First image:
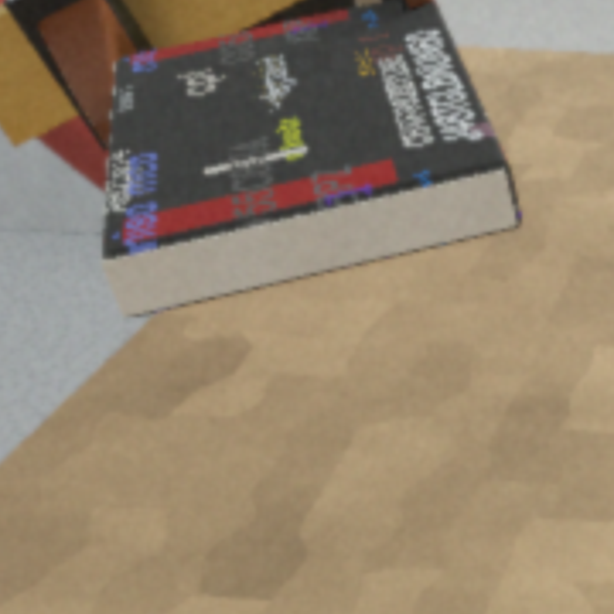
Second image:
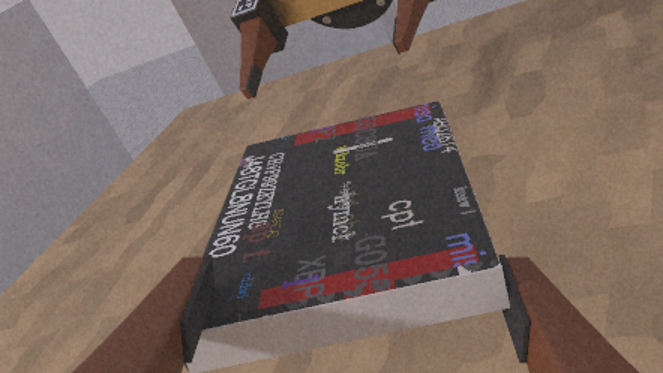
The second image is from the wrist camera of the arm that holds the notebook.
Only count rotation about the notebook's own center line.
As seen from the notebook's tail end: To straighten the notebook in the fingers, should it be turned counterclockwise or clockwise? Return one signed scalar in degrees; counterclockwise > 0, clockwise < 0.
-14
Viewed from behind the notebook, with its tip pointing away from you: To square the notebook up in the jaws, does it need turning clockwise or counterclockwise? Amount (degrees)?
14 degrees clockwise
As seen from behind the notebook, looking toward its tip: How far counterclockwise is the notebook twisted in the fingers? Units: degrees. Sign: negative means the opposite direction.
+14
